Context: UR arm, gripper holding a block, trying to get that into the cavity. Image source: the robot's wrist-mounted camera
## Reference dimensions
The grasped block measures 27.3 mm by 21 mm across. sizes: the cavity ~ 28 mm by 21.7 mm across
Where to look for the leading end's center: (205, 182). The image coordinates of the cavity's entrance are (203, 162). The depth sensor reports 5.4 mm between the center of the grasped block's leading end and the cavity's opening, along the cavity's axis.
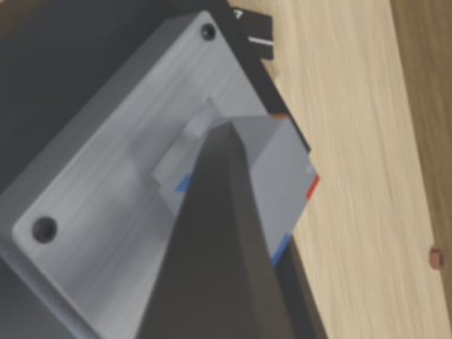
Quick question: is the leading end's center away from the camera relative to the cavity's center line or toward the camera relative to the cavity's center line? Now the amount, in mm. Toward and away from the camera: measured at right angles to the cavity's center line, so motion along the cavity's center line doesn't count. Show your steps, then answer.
Leading end at (205, 182), cavity at (203, 162)
Gap along the axis ≈ 5.4 mm
Pushed straight in, it lands at (190, 181)
Its miss has a component of 11.7 px toward the camera
Scale that way ≈ 2.54 px/mm
Offset = 11.7 / 2.54 = 4.6 mm
Final answer: Toward, 4.6 mm

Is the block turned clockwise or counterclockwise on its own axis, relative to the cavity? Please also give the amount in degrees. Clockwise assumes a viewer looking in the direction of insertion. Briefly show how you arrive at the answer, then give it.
Across its leading end, its midline runs from (178, 220) to (229, 148)
Matched to the cavity, that would run from (179, 222) to (228, 146)
So it's rolled about 3° clockwise
Final answer: Clockwise, 3 degrees

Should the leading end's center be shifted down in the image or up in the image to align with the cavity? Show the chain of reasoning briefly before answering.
Leading end at (205, 182), cavity at (203, 162)
Gap along the axis ≈ 5.4 mm
Pushed straight in, it lands at (190, 181)
Its miss has a component of 18.9 px down in the image
Scale that way ≈ 3.8 px/mm
Offset = 18.9 / 3.8 = 5.0 mm
Final answer: Up
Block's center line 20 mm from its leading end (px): (266, 185)
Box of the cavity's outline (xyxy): [155, 99, 243, 230]
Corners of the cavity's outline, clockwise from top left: (208, 99), (243, 154), (196, 230), (155, 173)
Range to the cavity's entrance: 15.5 cm
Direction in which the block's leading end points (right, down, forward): [-0.73, 0.15, 0.67]
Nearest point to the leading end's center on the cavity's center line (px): (217, 163)
